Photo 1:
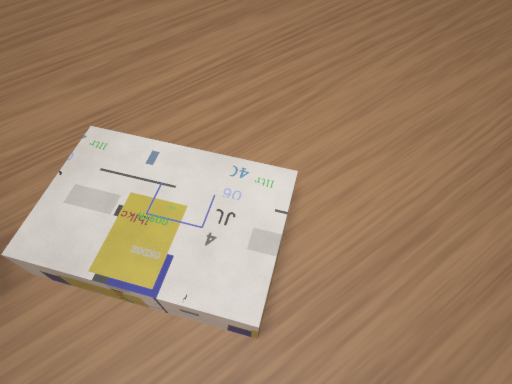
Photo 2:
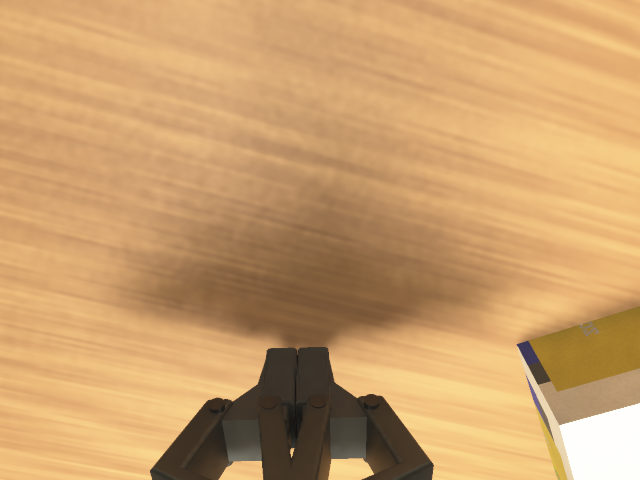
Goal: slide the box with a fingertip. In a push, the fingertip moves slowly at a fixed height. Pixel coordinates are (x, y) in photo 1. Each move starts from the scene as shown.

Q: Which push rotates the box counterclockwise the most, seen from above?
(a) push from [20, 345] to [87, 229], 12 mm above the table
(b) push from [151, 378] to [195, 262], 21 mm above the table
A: (b)

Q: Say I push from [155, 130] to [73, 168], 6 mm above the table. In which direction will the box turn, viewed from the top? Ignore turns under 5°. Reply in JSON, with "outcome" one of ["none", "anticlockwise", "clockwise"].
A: {"outcome": "anticlockwise"}

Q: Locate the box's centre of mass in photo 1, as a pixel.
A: [166, 222]

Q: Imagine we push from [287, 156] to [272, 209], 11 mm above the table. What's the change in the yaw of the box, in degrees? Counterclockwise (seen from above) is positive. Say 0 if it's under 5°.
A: -22

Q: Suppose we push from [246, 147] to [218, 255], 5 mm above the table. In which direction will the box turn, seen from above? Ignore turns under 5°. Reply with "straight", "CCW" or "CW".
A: CW

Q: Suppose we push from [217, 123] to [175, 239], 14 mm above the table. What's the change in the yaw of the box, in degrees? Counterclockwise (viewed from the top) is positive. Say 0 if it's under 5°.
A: -17
